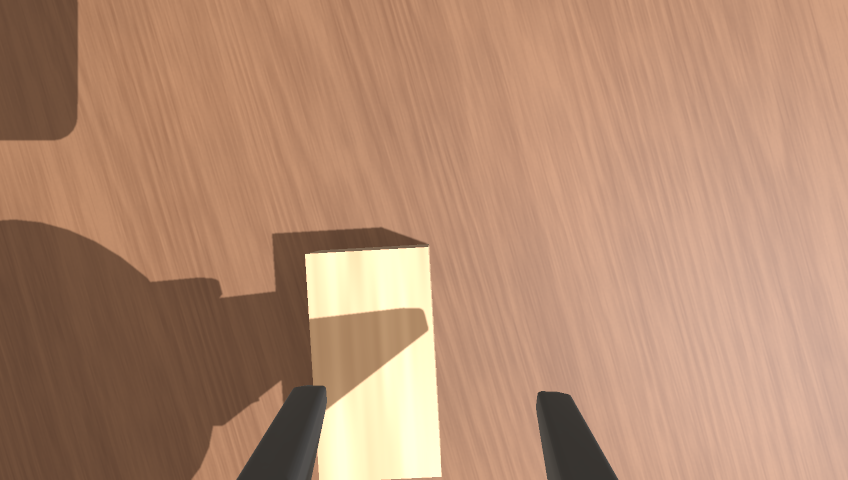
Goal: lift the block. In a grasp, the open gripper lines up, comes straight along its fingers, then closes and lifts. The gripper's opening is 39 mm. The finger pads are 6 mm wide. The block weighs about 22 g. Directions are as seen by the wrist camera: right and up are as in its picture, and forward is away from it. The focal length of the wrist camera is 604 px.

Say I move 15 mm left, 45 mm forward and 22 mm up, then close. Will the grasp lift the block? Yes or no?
Yes

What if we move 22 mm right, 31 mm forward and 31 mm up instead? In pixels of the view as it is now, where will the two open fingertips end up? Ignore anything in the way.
[438, 230] and [603, 234]

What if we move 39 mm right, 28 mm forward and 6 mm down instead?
[514, 389] and [683, 393]

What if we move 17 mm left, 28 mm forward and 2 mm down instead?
[274, 372] and [442, 376]

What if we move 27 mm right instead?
[470, 395] and [681, 400]
